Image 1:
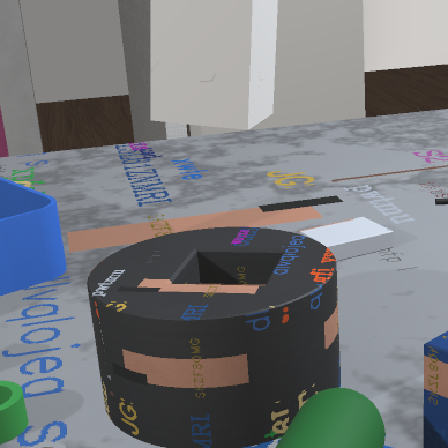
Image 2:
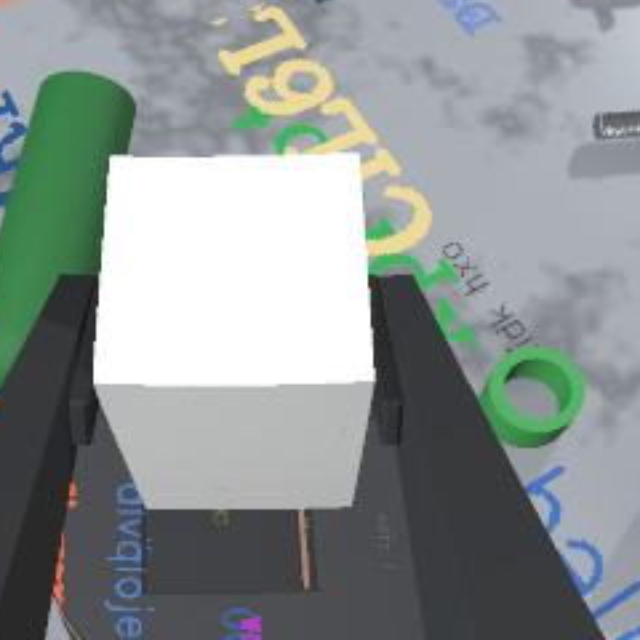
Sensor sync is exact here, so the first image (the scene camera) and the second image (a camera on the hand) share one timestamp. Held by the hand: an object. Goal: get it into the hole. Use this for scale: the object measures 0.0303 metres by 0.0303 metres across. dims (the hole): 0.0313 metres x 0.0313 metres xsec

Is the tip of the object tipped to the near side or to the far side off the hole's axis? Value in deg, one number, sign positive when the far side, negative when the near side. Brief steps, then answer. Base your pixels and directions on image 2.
If it were straight, the object would be seen about 21° from end-on
It's seen about 18° from end-on
Its top leans 21 - 18 = 3° to the near side, so its tip points to the far side
=> 3
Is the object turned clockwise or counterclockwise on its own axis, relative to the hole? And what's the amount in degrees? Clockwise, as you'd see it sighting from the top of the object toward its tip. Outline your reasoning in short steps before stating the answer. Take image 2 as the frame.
Across its tip, its midline runs from (150, 420) to (347, 417)
Matched to the hole, that would run from (150, 423) to (347, 414)
So it's rolled about 2° clockwise
=> 2° clockwise
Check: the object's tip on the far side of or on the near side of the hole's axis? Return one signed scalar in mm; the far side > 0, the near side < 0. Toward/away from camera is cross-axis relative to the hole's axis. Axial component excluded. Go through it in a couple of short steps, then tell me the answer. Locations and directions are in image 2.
Image 2: tip at (248, 420), hole at (229, 515)
Image 1: tip at (214, 116), hole at (228, 265)
Let g be the gap along the axis, d the offset away from image 2's camera, and s the offset to the right in image 2
s ≈ -0.2 mm
In image 2 it looks 15.9 mm out along the axis: 0.29 g + 0.96 d = 15.9
In image 1 it looks 46.8 mm out along the axis: 0.93 g - 0.31 d + 0.17 s = 46.8
Solving: g = 50.8 mm, d = 1.2 mm
=> 1.2
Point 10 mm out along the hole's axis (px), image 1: (226, 237)
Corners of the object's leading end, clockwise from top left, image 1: (150, 120), (184, 105), (272, 113), (247, 130)
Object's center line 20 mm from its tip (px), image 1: (215, 51)
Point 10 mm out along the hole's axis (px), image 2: (233, 501)
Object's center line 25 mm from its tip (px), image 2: (243, 366)
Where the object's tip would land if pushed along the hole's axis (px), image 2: (230, 509)
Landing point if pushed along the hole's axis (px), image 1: (227, 267)
